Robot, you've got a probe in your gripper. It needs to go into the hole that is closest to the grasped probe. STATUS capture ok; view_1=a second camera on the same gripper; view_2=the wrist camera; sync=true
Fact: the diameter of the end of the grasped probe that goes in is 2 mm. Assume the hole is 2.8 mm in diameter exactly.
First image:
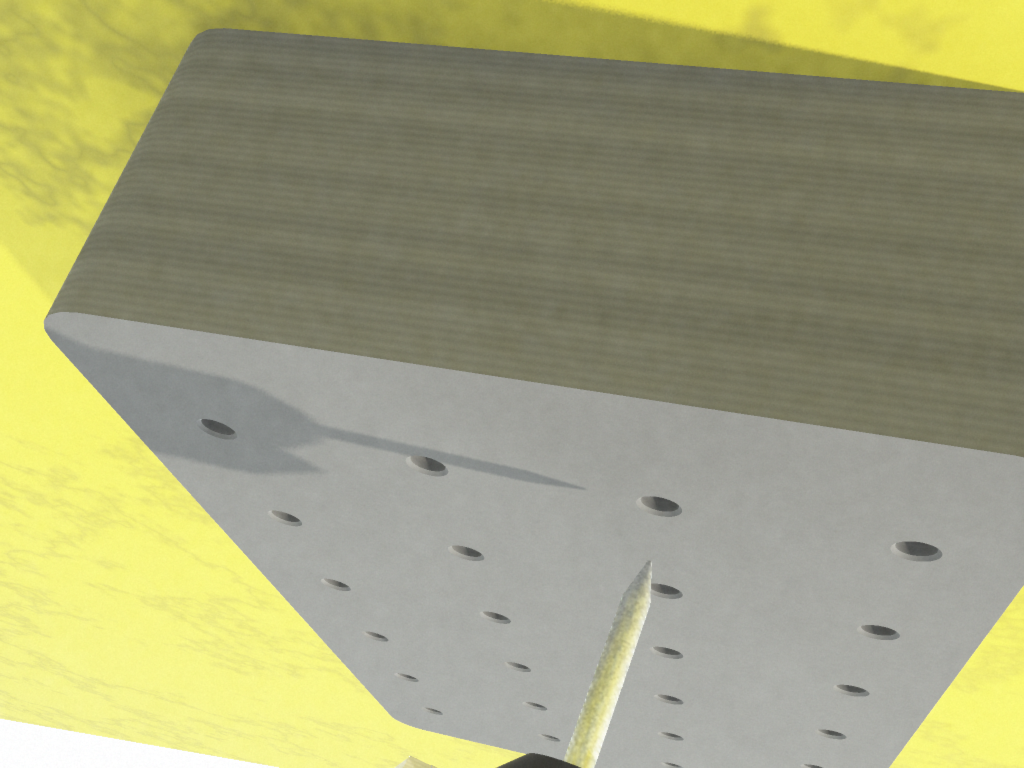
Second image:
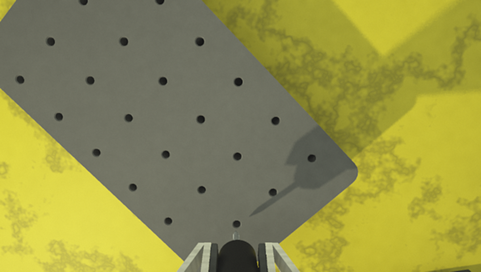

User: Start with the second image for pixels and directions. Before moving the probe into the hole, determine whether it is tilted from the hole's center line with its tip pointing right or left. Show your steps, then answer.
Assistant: Tip at (236, 231)
20 mm back along its center line: (237, 262)
If it were straight, that would be at (230, 268)
The difference has a component of 6.0 px right
At about 3.63 px/mm, that's 6.0 / 3.63 = 1.7 mm
Its back end leans asin(1.7 / 20) = 5° that way, so its tip points left
So: Left
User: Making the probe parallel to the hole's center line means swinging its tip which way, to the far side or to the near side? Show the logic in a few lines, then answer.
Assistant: If it were straight, the probe would be seen about 29° from end-on
It's seen about 24° from end-on
Its back end leans 29 - 24 = 5° to the near side, so its tip points to the far side
So: Near side
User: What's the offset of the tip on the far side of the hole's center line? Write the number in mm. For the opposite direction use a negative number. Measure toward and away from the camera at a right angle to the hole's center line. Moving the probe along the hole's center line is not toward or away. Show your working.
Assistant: The second image: tip at (236, 231), hole at (236, 224)
The first image: tip at (649, 561), hole at (658, 506)
Let g be the gap along the axis, d the offset away from the second image's camera, and s the offset to the right in the second image
s ≈ 0.0 mm
In the second image it looks 2.3 mm out along the axis: 0.47 g + 0.88 d = 2.3
In the first image it looks 3.9 mm out along the axis: 0.92 g - 0.27 d - 0.29 s = 3.9
Solving: g = 4.3 mm, d = 0.3 mm
So: 0.3
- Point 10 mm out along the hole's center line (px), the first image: (632, 637)
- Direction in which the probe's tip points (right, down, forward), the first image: [0.37, -0.82, 0.43]
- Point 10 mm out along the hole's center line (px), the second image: (234, 239)
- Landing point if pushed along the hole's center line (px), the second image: (236, 224)
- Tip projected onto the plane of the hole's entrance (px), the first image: (661, 506)
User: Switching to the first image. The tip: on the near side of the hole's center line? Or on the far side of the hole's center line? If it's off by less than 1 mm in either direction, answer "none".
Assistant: none
